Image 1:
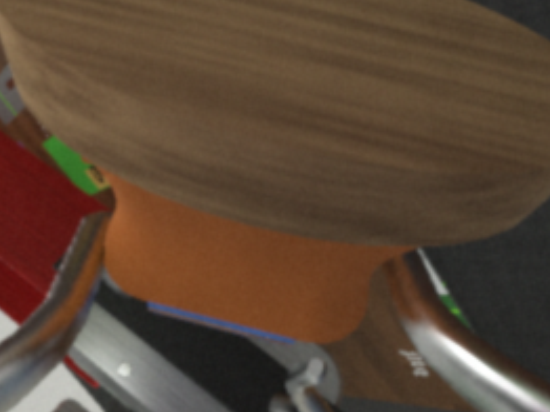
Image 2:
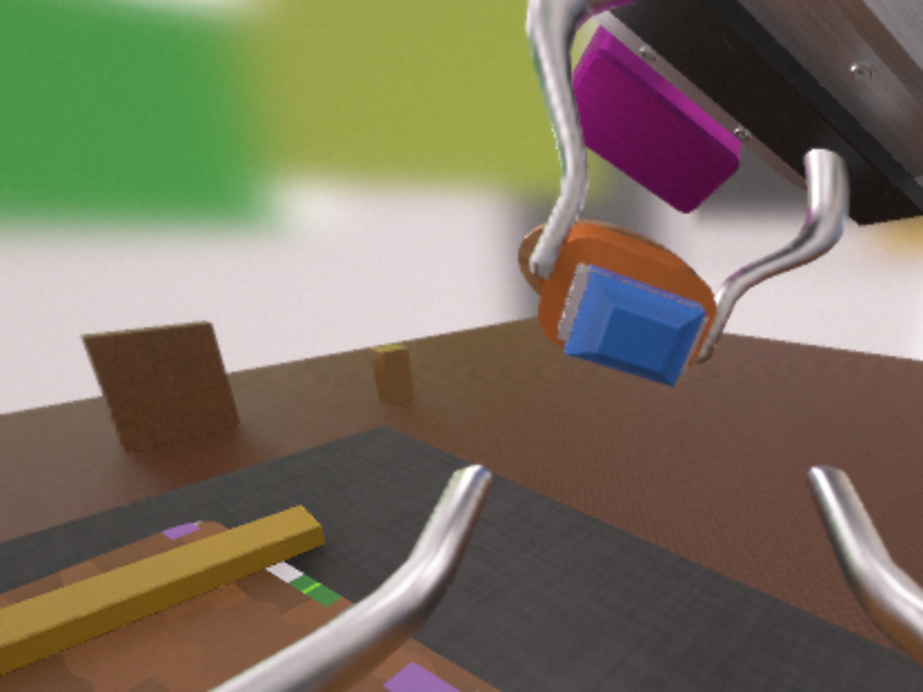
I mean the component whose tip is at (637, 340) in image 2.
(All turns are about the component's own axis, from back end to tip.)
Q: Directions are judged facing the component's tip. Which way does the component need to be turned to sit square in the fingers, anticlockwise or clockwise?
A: Clockwise

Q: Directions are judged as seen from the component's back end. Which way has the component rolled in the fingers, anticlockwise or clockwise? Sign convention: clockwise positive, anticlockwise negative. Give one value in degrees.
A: 12

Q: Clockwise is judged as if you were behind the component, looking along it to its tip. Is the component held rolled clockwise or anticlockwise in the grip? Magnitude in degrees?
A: Clockwise, 12°

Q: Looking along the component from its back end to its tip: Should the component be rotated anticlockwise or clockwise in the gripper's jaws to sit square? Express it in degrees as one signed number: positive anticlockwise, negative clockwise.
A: 12

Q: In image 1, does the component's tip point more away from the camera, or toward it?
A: Away
